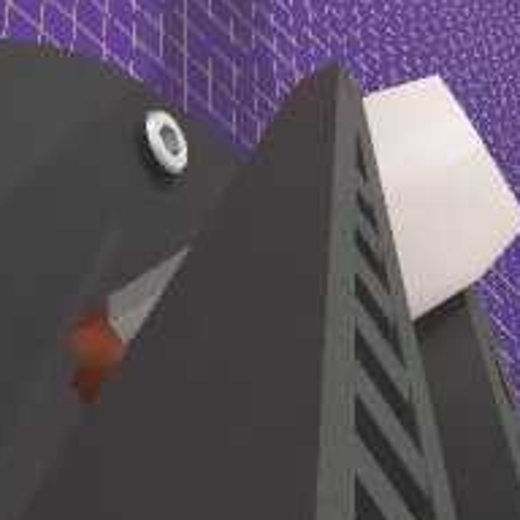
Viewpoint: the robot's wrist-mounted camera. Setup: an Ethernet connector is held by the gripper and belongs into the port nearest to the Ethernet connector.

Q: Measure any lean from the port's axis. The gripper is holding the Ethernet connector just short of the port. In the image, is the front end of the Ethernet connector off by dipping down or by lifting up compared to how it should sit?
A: down
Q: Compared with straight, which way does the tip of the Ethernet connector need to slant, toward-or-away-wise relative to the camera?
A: Away from the camera
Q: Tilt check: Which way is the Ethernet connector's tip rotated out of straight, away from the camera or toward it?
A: The tip is rotated 18° toward the camera.
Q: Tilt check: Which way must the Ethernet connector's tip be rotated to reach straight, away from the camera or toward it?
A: The tip must be rotated 18° away from the camera.
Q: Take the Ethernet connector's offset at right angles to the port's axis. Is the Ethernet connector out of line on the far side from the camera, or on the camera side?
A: On the camera side, 0.7 mm.
